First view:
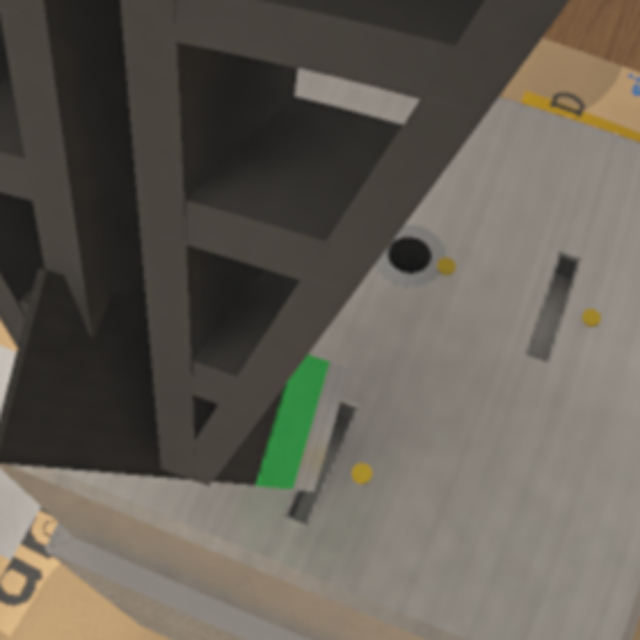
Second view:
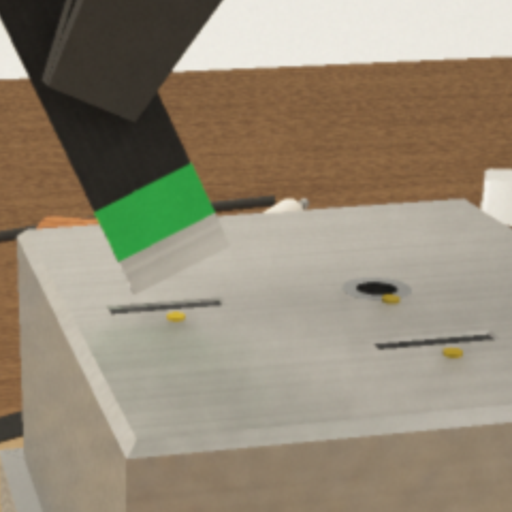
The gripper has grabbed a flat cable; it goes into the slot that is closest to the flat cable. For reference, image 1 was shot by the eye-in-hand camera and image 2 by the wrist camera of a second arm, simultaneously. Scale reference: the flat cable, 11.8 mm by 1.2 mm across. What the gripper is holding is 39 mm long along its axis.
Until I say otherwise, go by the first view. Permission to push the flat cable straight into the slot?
Not yet. Tilt the flat cable's back end 26 deg right and 12 deg farther from the camera, pivoting on its tip. Shift the flat cable 0.7 mm left and 1.5 mm closer to the camera. Then push it straight in.

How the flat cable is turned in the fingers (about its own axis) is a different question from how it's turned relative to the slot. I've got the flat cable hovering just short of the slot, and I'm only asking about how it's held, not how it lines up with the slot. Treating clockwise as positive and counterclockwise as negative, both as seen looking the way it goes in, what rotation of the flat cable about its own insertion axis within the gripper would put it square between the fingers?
4°
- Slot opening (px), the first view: (322, 459)
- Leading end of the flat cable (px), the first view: (326, 428)
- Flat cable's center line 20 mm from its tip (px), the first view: (203, 402)
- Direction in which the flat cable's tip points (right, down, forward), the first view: [0.60, 0.05, 0.80]
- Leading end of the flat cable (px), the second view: (181, 270)
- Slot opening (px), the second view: (166, 305)
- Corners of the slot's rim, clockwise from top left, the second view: (109, 307), (219, 298), (224, 304), (113, 313)
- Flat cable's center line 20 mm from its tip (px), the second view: (102, 103)
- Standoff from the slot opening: 4.0 mm
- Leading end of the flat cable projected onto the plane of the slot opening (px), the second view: (181, 304)
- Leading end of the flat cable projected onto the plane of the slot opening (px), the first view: (328, 443)

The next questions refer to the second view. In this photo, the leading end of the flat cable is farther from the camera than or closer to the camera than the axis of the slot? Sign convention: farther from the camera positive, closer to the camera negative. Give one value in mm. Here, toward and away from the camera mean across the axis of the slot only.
0.5
